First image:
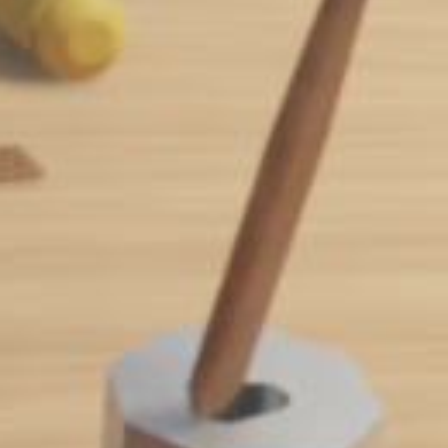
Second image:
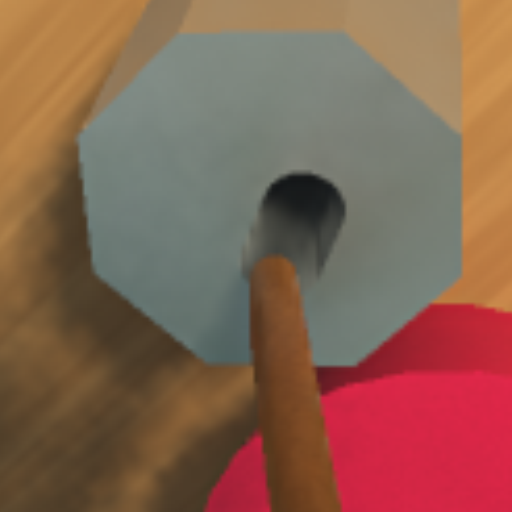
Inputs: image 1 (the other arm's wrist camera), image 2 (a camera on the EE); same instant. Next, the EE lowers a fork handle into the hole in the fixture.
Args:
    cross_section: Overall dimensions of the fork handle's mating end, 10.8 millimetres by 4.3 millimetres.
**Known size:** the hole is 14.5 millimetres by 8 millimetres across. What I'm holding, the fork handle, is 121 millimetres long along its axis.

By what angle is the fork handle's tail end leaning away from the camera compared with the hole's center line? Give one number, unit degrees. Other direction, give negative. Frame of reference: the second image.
-6
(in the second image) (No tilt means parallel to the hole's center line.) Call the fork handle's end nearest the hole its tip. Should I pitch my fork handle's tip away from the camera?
No.
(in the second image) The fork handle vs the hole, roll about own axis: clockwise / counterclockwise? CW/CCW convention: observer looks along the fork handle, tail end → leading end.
counterclockwise
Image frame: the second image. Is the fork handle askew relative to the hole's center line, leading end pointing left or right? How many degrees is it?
left, 10°
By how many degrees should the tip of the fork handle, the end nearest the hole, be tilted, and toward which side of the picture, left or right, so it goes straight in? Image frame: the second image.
10° to the right
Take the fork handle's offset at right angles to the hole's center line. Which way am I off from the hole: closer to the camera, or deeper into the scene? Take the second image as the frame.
Deeper into the scene.
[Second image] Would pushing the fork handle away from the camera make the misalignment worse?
Yes
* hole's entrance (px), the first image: (242, 402)
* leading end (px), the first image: (207, 407)
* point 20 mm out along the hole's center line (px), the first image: (256, 270)
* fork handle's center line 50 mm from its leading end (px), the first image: (318, 77)
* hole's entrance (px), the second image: (291, 237)
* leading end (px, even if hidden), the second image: (269, 287)
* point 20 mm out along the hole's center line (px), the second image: (268, 355)
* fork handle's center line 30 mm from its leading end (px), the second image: (296, 459)
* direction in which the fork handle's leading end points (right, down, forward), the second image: [-0.04, -0.28, 0.96]
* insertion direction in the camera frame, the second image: [0.14, -0.36, 0.92]
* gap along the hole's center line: 1 mm
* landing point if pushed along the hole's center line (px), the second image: (270, 284)
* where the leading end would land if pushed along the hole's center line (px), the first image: (207, 411)
